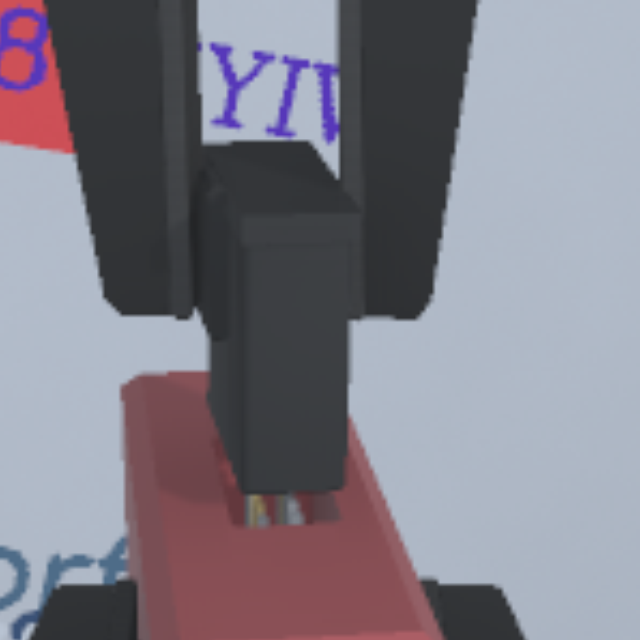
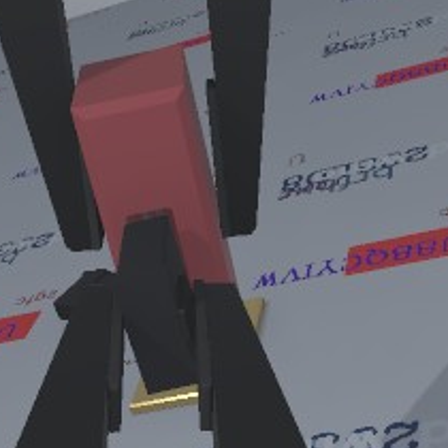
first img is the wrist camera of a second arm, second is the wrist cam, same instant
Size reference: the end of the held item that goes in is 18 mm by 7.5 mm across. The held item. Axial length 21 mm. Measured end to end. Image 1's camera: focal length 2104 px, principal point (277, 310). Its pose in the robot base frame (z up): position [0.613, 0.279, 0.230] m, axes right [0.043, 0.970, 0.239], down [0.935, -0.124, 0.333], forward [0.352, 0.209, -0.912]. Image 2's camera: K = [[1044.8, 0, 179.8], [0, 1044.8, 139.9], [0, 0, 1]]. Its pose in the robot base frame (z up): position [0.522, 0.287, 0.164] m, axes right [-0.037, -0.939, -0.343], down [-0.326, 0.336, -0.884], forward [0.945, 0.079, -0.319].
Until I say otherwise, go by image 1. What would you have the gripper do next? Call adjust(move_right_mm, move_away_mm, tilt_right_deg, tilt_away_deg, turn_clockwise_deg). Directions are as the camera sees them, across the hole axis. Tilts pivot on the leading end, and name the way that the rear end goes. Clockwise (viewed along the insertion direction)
adjust(0.0, 0.0, -2, 2, 3)
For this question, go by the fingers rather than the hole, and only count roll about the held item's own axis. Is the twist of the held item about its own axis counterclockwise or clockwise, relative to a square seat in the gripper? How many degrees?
16 degrees counterclockwise
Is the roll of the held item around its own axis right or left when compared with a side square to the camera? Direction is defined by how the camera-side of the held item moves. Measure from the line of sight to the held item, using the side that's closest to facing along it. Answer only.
right
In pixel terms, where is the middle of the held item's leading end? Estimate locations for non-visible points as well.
(273, 445)
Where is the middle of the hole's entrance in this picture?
(273, 476)
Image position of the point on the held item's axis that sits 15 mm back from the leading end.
(276, 250)
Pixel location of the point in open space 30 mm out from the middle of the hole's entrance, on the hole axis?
(268, 75)
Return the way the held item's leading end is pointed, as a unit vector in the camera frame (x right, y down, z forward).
[-0.02, 0.95, 0.32]
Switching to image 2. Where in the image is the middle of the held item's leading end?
(160, 266)
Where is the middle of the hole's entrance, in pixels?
(160, 259)
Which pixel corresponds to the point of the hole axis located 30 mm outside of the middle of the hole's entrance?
(159, 365)
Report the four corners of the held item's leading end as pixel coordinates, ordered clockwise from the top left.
(122, 224), (167, 213), (197, 308), (154, 318)
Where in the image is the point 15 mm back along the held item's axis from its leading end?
(156, 314)
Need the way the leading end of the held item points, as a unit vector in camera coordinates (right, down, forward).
[0.02, -0.36, 0.93]
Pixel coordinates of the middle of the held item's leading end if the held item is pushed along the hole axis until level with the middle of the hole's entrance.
(160, 259)
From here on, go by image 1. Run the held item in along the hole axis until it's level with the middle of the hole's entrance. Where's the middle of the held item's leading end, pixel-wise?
(273, 477)
